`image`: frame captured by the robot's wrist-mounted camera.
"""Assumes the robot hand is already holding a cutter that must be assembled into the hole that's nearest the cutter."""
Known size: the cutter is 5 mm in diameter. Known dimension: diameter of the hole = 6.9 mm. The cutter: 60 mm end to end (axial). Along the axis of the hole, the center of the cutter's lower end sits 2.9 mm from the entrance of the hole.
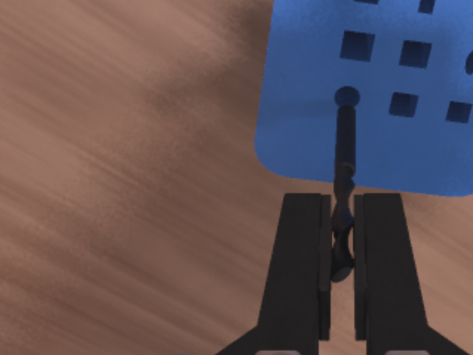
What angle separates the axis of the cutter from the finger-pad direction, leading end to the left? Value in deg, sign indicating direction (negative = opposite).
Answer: -1
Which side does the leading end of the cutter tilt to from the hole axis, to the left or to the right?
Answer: right
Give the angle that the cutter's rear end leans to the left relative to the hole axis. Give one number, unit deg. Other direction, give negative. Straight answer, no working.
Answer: 3
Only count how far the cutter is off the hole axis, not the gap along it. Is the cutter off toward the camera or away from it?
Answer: away
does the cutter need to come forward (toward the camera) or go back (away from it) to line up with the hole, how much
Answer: forward, 2.7 mm
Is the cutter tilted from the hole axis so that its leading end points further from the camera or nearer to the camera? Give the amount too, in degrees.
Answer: 0°
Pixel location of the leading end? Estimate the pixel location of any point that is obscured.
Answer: (346, 112)
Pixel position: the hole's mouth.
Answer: (347, 97)
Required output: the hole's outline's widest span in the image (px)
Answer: 26 px
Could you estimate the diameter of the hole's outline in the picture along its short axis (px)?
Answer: 23 px
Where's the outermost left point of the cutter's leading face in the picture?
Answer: (339, 112)
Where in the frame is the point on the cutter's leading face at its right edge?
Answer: (354, 111)
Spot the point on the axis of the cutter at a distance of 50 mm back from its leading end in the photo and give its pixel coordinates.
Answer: (342, 239)
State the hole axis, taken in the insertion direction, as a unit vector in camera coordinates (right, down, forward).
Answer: [-0.03, -0.42, 0.91]
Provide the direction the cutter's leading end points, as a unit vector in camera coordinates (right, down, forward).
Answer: [0.02, -0.41, 0.91]
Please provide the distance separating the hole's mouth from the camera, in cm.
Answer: 19.8 cm
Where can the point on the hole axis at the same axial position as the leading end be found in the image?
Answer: (347, 103)
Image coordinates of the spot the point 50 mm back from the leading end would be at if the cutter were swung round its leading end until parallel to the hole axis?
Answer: (355, 240)
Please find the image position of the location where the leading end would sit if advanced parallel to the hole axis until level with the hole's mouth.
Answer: (346, 106)
